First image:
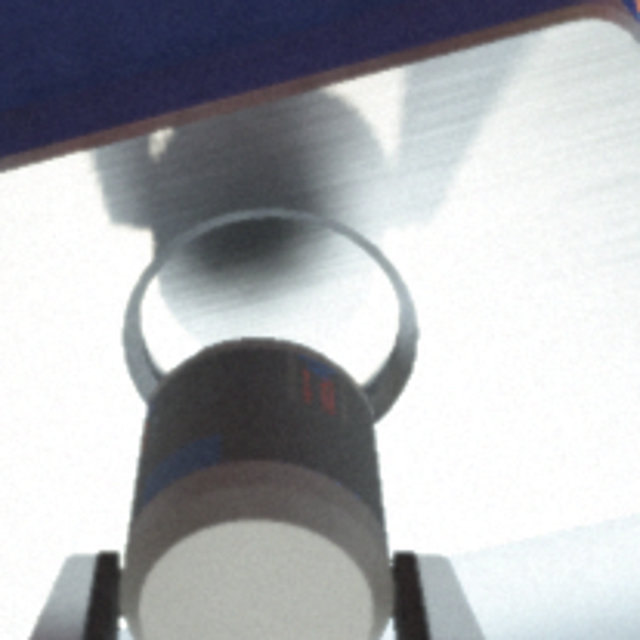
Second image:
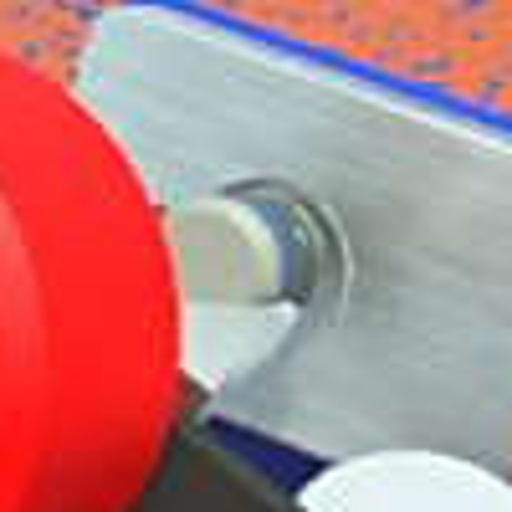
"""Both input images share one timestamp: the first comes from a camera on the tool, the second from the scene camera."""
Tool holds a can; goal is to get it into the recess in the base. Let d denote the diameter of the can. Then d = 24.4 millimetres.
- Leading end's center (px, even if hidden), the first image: (258, 424)
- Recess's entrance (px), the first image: (270, 341)
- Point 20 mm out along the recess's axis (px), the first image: (272, 456)
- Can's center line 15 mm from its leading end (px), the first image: (257, 520)
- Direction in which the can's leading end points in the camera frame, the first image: [0.01, -0.40, 0.91]
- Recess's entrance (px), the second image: (265, 270)
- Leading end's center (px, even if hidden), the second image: (262, 259)
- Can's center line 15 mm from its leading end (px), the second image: (230, 266)
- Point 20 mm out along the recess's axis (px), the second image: (221, 278)
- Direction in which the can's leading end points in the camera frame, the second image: [0.36, -0.13, 0.92]
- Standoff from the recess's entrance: 9 mm
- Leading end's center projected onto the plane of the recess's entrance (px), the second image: (283, 255)
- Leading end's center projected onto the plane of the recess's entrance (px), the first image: (258, 373)
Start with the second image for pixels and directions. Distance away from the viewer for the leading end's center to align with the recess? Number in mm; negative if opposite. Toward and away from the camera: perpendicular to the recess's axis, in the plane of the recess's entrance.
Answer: +4
